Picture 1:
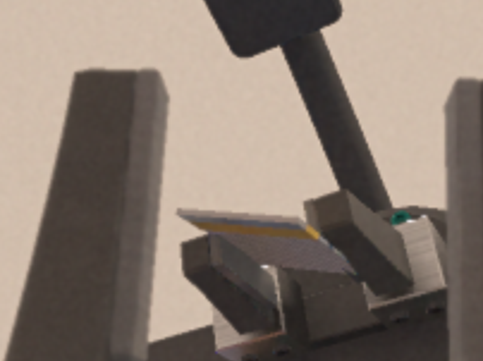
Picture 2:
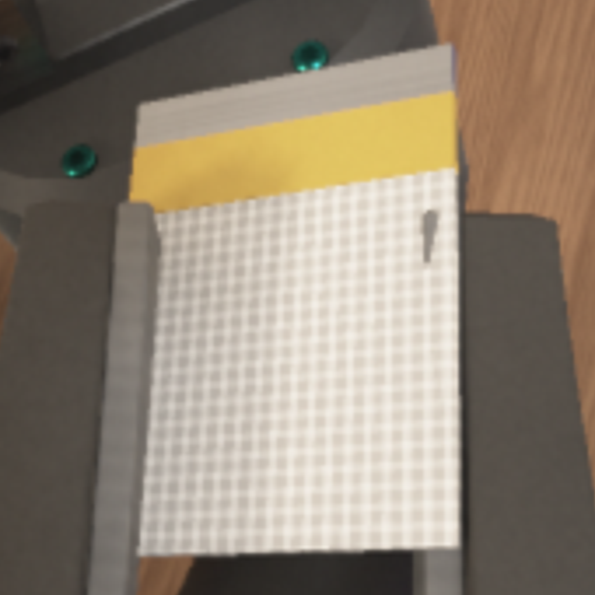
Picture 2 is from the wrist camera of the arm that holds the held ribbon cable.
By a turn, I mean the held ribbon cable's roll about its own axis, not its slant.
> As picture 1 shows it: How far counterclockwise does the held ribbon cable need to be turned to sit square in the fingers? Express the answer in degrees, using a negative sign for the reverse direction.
22
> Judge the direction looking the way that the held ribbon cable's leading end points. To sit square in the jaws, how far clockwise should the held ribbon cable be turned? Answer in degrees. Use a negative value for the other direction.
22
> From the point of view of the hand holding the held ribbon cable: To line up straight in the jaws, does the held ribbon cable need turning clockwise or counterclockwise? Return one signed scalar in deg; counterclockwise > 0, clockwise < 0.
-22
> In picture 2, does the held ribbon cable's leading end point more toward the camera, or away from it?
Away
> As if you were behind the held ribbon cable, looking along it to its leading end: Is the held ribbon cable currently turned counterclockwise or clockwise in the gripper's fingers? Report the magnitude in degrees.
22° counterclockwise
